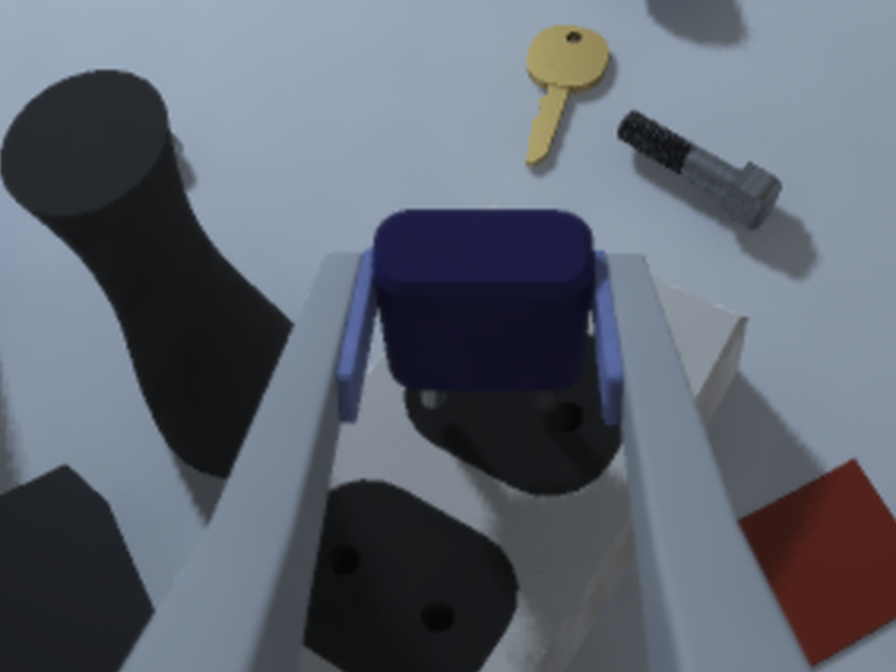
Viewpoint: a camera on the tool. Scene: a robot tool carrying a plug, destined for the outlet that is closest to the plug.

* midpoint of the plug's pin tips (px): [487, 399]
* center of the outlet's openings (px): [521, 393]
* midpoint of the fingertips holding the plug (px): [484, 272]
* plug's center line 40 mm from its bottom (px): [483, 272]
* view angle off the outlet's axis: 25.0°
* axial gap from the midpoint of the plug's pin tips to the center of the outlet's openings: 3 mm
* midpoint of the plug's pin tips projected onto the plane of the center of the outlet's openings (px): [489, 406]
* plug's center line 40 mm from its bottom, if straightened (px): [461, 286]

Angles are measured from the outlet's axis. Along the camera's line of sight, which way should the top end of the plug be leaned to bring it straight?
Toward the camera

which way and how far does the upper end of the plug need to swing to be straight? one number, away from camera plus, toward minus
-2.4°

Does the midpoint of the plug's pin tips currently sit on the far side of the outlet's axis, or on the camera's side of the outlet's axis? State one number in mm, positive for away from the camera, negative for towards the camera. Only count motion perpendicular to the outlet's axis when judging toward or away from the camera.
-1

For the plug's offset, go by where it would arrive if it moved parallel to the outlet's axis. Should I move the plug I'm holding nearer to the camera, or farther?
I should move it farther.

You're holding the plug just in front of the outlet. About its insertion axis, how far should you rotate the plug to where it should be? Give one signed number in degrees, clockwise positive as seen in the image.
+31.5°

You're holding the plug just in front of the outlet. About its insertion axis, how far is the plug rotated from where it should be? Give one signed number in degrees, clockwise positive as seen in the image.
-31.5°

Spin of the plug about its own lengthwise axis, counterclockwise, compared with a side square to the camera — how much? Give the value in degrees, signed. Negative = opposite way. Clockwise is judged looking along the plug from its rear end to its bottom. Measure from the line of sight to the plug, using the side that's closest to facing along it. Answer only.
-2.2

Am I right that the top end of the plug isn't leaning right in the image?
No

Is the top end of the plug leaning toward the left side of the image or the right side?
Right side
